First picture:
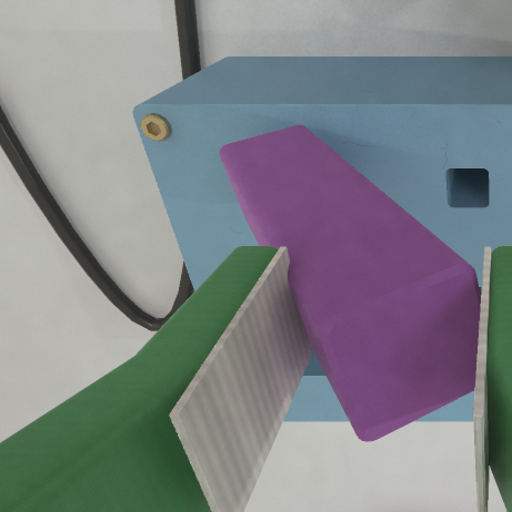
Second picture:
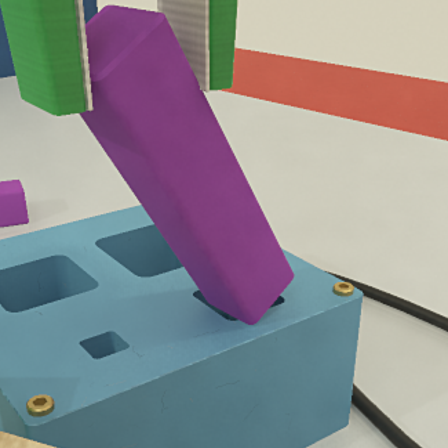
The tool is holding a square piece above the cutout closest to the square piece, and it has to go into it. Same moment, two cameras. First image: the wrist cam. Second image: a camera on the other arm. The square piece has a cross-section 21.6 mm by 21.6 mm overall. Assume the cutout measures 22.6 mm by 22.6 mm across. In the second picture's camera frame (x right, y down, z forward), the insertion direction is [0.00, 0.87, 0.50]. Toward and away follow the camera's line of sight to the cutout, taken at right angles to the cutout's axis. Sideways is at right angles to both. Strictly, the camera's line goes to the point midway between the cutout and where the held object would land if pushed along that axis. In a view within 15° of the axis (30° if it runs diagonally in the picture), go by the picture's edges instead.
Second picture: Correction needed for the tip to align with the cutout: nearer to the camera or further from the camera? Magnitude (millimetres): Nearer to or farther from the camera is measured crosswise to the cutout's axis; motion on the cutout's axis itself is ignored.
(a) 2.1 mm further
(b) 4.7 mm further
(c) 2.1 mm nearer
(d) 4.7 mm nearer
b
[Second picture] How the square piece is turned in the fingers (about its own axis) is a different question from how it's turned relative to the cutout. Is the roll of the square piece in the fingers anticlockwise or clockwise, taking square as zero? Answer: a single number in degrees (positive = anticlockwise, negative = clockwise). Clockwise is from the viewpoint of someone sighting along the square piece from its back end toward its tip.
9
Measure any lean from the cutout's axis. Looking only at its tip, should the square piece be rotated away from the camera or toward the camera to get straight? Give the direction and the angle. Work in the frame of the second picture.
Toward the camera, 23°
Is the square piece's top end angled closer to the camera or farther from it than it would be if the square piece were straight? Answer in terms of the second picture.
It's angled closer to the camera.
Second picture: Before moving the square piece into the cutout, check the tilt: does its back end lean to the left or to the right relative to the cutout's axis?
Left
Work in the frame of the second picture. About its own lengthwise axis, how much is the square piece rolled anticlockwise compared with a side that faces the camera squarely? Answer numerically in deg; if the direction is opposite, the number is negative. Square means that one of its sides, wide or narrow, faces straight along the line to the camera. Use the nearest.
25
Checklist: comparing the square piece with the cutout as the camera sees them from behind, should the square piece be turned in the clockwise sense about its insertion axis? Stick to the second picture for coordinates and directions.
Yes
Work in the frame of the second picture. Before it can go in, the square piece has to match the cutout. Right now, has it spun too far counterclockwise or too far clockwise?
counterclockwise
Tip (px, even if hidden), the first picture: (276, 174)
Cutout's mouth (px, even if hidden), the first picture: (289, 188)
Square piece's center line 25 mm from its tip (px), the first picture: (300, 205)
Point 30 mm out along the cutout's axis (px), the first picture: (246, 243)
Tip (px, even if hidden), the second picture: (250, 289)
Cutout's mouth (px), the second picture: (238, 297)
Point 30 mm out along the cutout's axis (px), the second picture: (239, 208)
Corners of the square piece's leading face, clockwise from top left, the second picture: (248, 256), (294, 277), (253, 325), (209, 301)
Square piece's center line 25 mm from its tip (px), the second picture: (220, 237)
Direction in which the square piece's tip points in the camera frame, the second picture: [0.38, 0.57, 0.73]
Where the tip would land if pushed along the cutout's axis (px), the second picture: (250, 304)
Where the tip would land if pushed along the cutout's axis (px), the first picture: (283, 166)
